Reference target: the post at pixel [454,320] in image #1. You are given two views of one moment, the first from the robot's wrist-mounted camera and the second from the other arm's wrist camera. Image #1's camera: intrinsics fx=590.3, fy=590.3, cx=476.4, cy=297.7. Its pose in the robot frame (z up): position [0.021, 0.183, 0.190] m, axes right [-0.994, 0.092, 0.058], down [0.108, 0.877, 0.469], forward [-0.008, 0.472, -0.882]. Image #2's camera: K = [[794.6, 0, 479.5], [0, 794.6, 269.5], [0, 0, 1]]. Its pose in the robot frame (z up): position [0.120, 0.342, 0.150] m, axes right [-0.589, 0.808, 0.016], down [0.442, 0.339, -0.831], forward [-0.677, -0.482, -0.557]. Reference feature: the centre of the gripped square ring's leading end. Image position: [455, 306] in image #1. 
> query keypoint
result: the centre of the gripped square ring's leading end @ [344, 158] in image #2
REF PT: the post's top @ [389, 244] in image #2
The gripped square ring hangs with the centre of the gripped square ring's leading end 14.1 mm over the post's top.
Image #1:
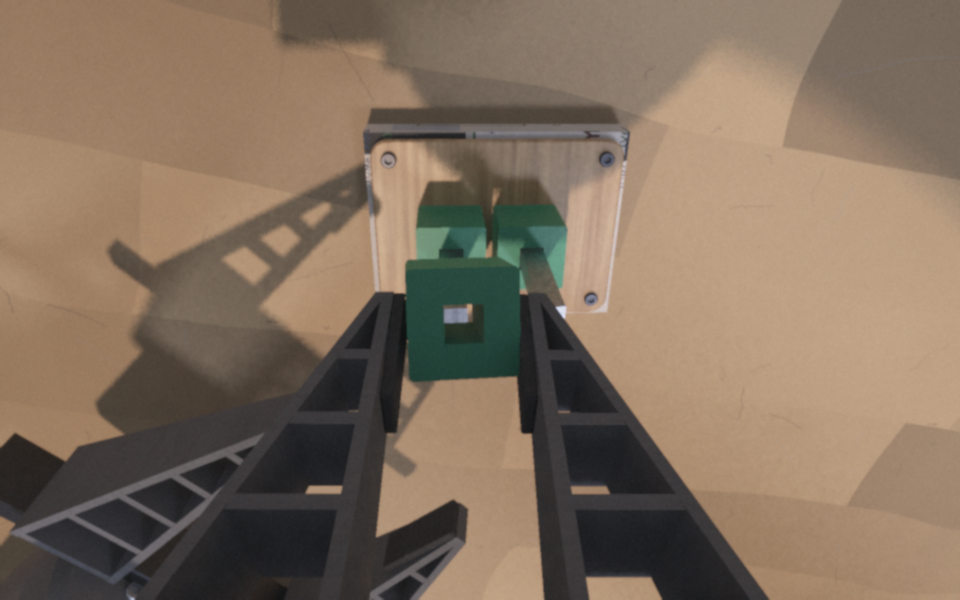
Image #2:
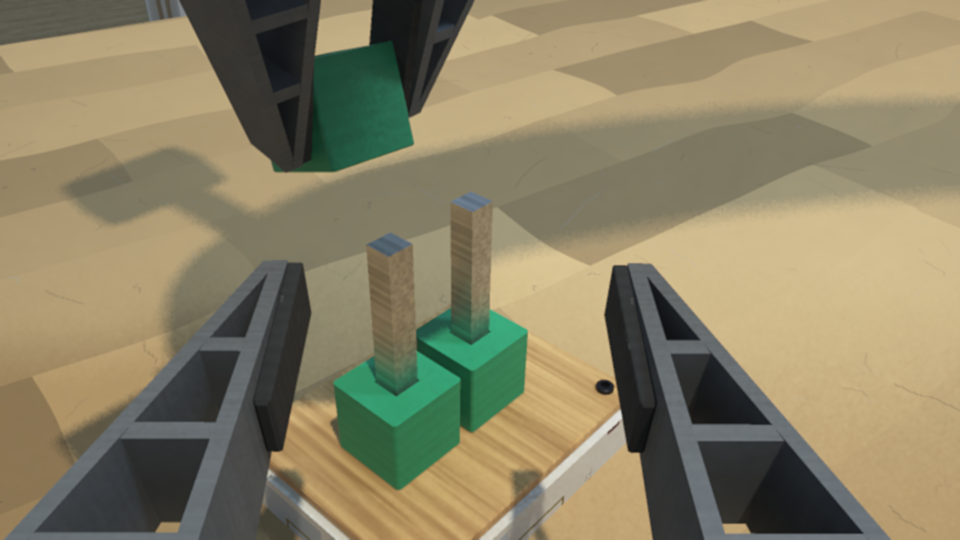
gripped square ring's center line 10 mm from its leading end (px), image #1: [459, 314]
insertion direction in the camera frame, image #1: [-0.06, -0.47, 0.88]
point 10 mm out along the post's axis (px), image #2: [386, 198]
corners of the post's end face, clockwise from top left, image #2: [366, 244], [390, 232], [412, 244], [388, 257]
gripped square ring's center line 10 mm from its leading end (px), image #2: [331, 106]
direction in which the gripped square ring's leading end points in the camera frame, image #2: [0.19, 0.93, 0.31]
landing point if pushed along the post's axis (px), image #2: [349, 223]
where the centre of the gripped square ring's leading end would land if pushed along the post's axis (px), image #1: [453, 276]
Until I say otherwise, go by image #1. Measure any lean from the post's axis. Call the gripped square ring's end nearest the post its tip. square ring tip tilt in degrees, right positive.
-4
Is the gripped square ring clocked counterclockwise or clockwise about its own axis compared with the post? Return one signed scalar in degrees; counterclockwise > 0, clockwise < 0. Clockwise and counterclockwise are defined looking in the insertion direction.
0
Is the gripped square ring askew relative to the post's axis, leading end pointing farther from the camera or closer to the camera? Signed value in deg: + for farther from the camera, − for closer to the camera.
19
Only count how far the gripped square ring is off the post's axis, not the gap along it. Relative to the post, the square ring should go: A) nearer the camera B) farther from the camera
B
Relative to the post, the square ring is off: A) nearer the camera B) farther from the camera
A
